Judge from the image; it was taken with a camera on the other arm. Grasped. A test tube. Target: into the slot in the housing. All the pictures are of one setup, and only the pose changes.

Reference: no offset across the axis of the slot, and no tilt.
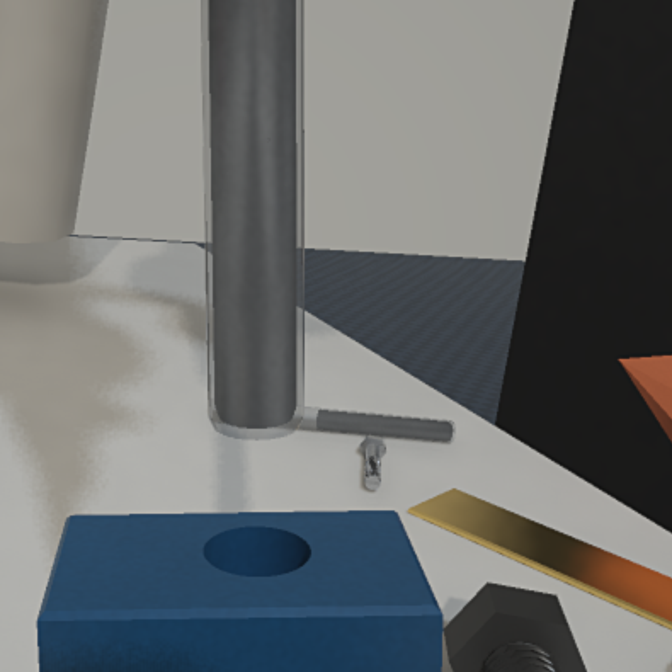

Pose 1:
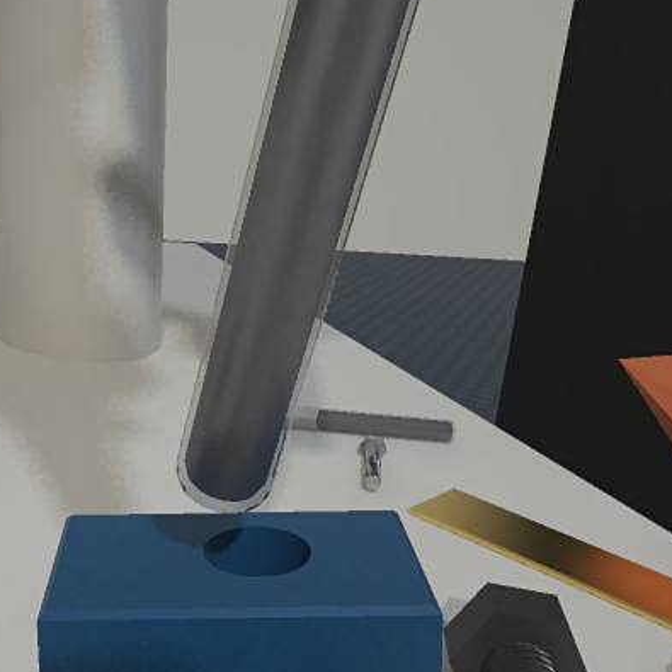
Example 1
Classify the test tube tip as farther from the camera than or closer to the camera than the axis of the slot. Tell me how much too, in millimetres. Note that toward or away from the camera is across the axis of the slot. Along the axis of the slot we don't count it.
3.5 mm closer

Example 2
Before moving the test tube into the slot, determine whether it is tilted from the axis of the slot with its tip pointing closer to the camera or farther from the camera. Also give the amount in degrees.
17° farther

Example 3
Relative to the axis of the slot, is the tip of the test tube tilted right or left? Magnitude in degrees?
13° left

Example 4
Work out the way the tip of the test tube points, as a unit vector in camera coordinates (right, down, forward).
[-0.19, 0.87, 0.45]
